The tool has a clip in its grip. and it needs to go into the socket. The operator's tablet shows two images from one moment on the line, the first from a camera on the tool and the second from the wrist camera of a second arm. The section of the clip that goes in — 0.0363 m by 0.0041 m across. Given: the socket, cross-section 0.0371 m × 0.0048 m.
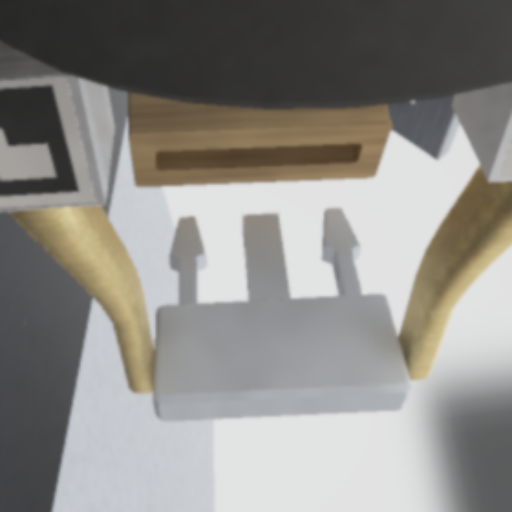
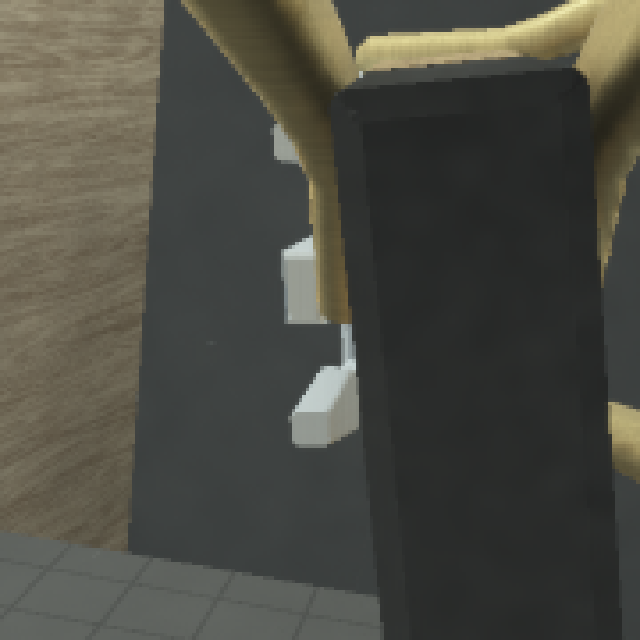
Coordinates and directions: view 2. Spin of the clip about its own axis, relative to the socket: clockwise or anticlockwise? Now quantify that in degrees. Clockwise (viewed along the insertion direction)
3 deg anticlockwise
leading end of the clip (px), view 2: [301, 288]
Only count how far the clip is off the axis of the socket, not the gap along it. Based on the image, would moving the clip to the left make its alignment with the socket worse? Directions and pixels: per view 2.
Yes
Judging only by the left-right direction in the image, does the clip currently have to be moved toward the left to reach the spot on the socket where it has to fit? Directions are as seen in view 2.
No
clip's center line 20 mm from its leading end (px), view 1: [268, 291]
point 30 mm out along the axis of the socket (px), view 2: [455, 240]
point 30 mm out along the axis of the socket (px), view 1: [273, 298]
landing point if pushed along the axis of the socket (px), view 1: [259, 214]
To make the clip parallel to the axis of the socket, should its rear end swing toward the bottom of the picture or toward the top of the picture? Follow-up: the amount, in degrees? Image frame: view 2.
0 deg
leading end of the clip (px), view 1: [260, 220]
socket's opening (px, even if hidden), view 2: [462, 292]
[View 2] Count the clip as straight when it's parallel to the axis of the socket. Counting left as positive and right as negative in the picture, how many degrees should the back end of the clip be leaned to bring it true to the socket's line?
12°
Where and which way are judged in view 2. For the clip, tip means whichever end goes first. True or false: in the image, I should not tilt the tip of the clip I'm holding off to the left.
True
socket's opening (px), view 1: [258, 157]
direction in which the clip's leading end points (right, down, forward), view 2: [-0.26, 0.19, -0.95]
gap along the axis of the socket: 1.4 mm
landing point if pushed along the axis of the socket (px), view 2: [300, 291]
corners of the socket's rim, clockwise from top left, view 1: [154, 151], [363, 143], [357, 162], [156, 170]
